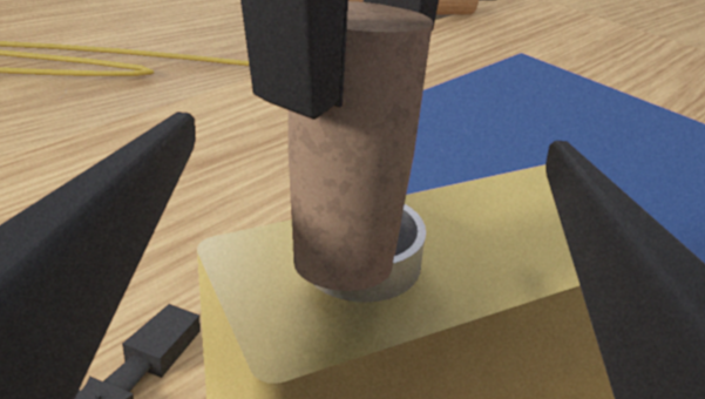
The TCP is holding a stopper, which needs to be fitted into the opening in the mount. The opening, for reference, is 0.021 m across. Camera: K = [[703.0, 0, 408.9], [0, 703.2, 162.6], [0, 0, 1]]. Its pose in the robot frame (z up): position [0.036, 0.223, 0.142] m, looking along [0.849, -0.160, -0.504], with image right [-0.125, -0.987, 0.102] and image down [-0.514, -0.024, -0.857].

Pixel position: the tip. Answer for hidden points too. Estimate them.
(343, 263)
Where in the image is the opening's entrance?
(364, 226)
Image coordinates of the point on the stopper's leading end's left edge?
(294, 260)
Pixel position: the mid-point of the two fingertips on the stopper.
(352, 68)
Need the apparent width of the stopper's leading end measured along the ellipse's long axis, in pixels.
98
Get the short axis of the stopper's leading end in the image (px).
51
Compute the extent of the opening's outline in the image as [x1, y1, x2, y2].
[310, 197, 417, 260]
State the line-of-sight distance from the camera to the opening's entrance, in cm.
13.8 cm
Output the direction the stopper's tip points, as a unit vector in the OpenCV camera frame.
[-0.10, 0.92, 0.38]
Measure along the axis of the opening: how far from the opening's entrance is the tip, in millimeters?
1.6 mm
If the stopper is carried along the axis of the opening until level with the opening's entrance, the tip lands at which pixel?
(342, 270)
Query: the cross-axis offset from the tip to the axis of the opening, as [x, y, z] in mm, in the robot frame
[13.3, -4.9, 0.0]
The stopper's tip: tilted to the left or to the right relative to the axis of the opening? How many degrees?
0°
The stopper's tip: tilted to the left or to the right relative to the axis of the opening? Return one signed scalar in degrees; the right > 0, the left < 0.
0
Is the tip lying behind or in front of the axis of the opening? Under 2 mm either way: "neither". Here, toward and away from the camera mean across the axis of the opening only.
in front
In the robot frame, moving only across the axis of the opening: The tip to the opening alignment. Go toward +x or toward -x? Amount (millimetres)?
13.3 mm +x
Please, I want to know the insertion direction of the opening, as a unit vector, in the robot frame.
[0.00, 0.00, -1.00]
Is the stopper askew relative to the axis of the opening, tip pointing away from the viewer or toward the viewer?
toward
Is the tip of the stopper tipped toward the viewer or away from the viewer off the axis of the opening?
toward
